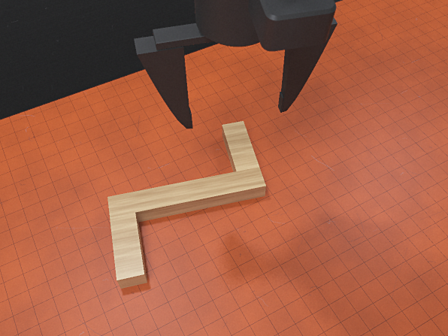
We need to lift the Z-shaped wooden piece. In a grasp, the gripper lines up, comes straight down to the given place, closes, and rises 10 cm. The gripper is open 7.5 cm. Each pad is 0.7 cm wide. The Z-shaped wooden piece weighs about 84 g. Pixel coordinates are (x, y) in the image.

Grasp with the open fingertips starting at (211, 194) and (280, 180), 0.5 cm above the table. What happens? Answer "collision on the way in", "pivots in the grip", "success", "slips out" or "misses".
collision on the way in
